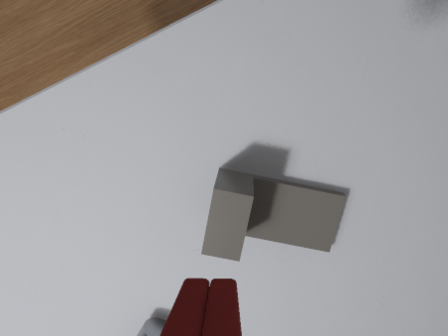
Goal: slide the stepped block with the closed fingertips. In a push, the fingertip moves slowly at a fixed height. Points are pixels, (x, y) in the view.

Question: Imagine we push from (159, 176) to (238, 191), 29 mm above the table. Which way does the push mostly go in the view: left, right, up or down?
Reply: right

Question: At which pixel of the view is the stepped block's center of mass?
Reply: (250, 212)

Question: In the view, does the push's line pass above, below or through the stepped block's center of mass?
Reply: Above it

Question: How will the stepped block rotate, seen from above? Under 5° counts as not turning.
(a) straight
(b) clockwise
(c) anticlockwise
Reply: b
